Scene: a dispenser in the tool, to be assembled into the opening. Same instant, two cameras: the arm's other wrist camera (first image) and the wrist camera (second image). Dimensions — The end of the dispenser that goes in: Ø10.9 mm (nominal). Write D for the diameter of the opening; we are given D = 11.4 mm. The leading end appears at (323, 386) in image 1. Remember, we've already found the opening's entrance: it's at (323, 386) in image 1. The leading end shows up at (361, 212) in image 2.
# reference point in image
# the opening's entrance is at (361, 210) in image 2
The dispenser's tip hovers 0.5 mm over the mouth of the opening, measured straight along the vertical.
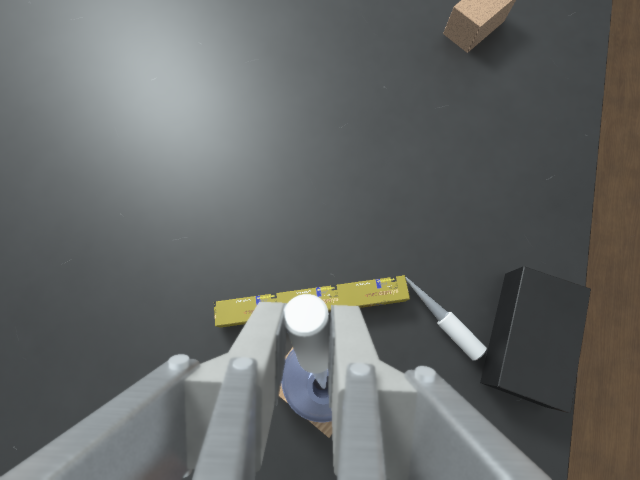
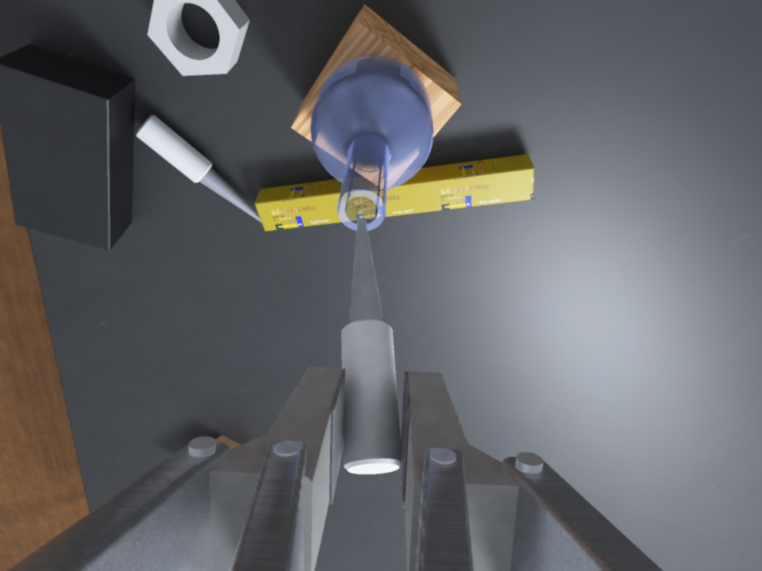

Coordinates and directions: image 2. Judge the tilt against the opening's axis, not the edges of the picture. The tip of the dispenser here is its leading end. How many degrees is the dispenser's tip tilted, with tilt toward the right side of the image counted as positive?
-8.3°
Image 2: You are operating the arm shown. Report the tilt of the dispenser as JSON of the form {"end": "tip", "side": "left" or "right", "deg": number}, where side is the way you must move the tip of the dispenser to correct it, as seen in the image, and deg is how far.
{"end": "tip", "side": "right", "deg": 8.3}
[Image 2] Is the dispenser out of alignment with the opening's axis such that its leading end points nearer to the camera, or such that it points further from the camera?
Nearer
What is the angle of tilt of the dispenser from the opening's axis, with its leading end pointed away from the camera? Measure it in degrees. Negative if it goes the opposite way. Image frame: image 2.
-19.3
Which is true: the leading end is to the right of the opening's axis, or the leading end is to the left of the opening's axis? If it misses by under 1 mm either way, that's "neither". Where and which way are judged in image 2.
neither
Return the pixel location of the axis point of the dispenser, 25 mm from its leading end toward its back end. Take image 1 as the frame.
(319, 370)
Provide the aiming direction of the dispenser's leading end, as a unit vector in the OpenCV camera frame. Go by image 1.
[0.09, 0.59, 0.80]
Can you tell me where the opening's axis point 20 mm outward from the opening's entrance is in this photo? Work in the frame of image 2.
(356, 243)
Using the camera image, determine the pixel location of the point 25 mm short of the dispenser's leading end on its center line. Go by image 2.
(364, 273)
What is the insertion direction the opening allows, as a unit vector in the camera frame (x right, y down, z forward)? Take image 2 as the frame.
[0.04, -0.63, 0.77]
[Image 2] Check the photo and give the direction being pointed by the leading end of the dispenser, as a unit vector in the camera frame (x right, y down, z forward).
[-0.06, -0.86, 0.51]
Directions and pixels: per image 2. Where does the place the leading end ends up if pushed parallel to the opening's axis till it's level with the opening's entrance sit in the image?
(361, 211)
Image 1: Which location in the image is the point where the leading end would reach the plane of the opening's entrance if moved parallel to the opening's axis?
(323, 386)
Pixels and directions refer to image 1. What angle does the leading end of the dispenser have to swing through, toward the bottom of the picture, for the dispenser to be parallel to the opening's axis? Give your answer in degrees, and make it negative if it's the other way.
-20.2
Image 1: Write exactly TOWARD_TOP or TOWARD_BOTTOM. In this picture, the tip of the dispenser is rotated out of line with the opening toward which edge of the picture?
TOWARD_BOTTOM
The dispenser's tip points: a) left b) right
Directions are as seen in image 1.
b
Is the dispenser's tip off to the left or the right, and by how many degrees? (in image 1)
The right, 5.0°
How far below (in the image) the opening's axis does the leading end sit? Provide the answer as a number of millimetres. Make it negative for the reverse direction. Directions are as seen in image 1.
-0.1
